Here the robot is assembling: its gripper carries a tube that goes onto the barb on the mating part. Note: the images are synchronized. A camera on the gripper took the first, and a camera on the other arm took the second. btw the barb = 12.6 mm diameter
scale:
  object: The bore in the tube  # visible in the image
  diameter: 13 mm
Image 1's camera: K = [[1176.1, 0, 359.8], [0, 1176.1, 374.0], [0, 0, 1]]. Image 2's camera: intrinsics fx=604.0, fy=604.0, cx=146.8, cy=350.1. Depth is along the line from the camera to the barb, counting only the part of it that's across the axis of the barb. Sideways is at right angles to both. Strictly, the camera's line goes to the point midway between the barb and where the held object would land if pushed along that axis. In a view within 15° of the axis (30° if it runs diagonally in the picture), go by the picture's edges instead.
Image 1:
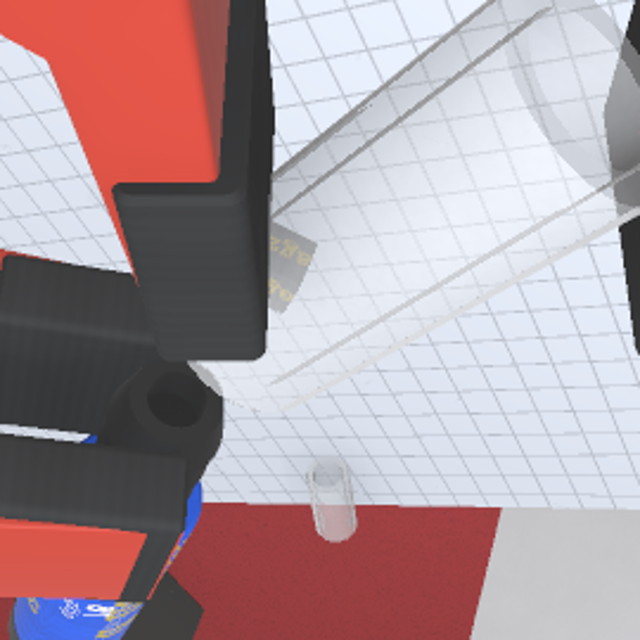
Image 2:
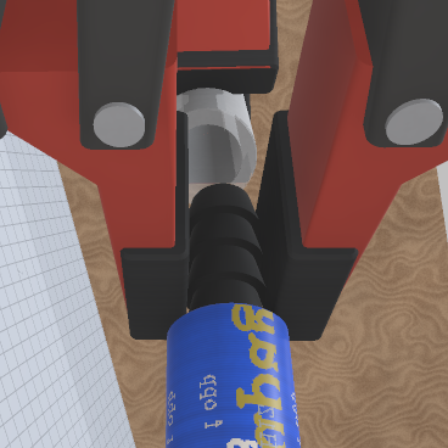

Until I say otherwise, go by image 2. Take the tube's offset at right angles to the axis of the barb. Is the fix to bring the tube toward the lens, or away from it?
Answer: Toward the lens, 3 mm.
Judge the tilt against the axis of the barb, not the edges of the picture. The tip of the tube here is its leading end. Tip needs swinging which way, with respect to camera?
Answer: Away from the camera.
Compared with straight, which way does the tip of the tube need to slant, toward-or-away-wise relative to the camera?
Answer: Away from the camera
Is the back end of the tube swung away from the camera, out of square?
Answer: Yes
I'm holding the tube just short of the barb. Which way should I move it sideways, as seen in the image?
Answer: Right.
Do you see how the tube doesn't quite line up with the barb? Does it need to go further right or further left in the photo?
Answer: It needs to go further right.
